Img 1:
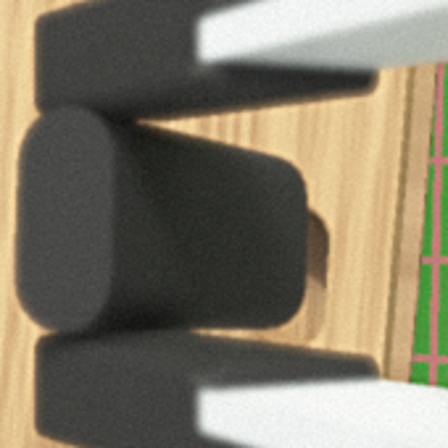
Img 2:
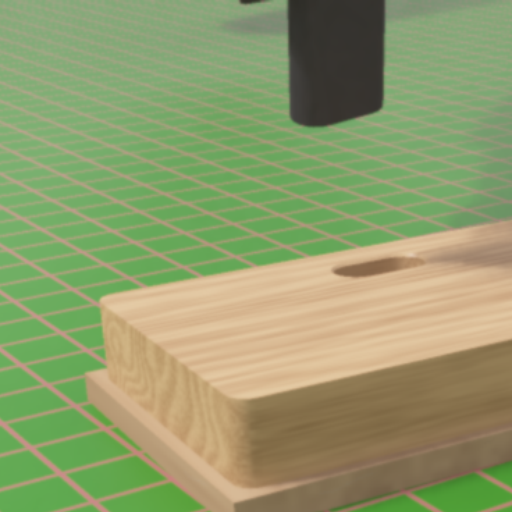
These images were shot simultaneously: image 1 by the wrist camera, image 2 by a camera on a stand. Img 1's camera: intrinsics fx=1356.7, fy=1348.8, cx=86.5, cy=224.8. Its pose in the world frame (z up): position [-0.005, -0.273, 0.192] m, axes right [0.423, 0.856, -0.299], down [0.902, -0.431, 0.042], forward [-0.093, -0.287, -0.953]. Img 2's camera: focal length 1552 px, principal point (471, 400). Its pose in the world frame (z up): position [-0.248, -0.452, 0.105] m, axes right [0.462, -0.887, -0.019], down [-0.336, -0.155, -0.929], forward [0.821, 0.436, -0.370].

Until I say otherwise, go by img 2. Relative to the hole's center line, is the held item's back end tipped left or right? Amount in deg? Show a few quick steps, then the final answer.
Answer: Tip at (336, 109)
10 mm back along its center line: (336, 58)
If it were straight, that would be at (334, 54)
The difference has a component of 2.8 px right
At about 5.59 px/mm, that's 2.8 / 5.59 = 0.5 mm
Its back end leans asin(0.5 / 10) = 3° that way, so its tip points left
Final answer: 3° right
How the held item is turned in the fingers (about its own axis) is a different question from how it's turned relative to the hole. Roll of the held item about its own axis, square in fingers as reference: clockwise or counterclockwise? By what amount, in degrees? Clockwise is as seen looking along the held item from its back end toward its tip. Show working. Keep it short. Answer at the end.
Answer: Across its tip, its midline runs from (294, 121) to (378, 98)
Square in the fingers, that would run from (293, 121) to (378, 98)
So it's rolled about 0°
Final answer: 0°
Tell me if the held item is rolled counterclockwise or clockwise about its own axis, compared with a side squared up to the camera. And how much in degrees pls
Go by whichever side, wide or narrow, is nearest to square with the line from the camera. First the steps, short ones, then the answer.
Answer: Across its tip, its midline runs from (294, 121) to (378, 98)
Square to the camera, that would run from (286, 108) to (387, 110)
So it's rolled about 33° counterclockwise
Final answer: 33° counterclockwise
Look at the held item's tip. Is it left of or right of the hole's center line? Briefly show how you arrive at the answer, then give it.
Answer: Tip at (336, 109), hole at (379, 264)
Gap along the axis ≈ 30.1 mm
Pushed straight in, it lands at (345, 268)
Its miss has a component of 35.0 px left
Scale that way ≈ 5.27 px/mm
Offset = 35.0 / 5.27 = 6.6 mm
Final answer: left
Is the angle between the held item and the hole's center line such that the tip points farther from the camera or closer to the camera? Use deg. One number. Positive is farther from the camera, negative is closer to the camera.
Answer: +15
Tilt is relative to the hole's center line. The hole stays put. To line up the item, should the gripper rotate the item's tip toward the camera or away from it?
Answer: Rotate the tip 15° toward the camera.
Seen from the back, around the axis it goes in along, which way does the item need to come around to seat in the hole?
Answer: Clockwise
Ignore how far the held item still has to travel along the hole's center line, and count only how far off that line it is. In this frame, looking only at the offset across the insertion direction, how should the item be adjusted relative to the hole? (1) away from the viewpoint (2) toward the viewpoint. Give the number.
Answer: 1
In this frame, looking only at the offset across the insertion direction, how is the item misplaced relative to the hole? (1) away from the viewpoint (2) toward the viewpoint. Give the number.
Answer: 2
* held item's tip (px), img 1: (266, 242)
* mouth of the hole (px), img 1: (288, 278)
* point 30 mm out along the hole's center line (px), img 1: (243, 301)
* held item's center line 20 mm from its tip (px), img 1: (176, 231)
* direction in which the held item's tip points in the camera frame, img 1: [0.53, 0.06, 0.85]
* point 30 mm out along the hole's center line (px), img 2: (373, 107)
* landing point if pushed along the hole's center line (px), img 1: (307, 229)
